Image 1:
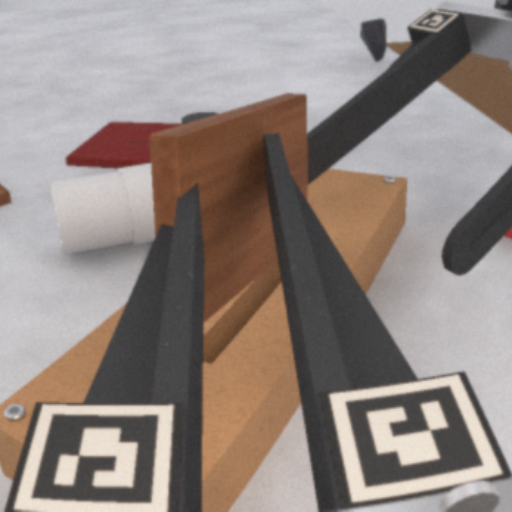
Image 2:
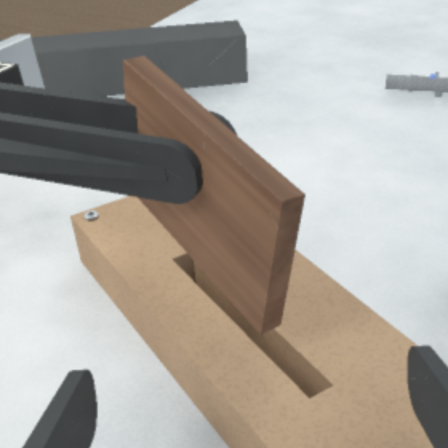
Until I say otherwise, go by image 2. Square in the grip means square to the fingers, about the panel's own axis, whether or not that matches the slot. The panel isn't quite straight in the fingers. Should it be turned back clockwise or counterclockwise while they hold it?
It should be turned back counterclockwise, 27 degrees.
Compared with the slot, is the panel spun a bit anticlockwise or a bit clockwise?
anticlockwise
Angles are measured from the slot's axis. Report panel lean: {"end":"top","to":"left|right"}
{"end":"top","to":"right"}
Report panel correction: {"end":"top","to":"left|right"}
{"end":"top","to":"left"}
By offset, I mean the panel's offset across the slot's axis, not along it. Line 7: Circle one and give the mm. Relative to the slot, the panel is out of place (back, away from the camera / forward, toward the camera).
Back, away from the camera, 11.4 mm
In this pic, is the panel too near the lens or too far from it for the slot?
Too far
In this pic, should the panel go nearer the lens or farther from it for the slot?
Nearer
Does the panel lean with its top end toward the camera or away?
toward
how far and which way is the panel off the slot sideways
11.1 mm left
